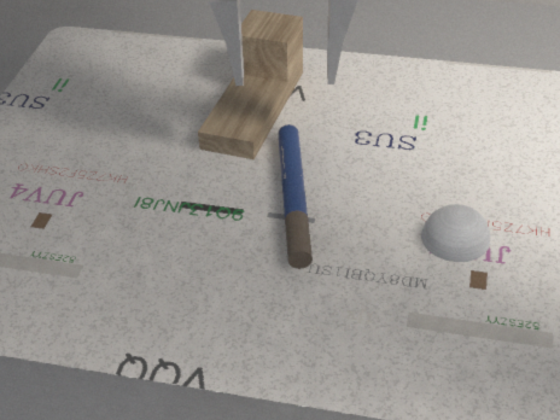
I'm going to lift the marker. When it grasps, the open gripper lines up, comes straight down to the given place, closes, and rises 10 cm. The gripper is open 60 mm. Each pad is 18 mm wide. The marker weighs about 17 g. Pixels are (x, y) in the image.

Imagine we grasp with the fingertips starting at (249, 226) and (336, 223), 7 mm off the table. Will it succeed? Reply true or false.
true
